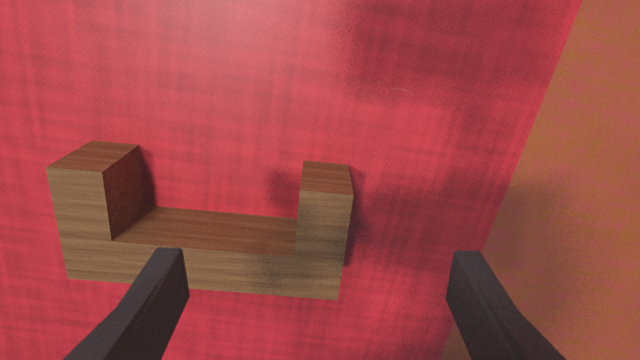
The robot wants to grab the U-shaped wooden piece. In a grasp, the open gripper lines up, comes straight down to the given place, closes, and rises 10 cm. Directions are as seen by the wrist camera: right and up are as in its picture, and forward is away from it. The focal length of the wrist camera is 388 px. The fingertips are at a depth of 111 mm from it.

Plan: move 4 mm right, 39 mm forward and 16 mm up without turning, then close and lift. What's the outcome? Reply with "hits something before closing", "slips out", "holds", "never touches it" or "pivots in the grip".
never touches it
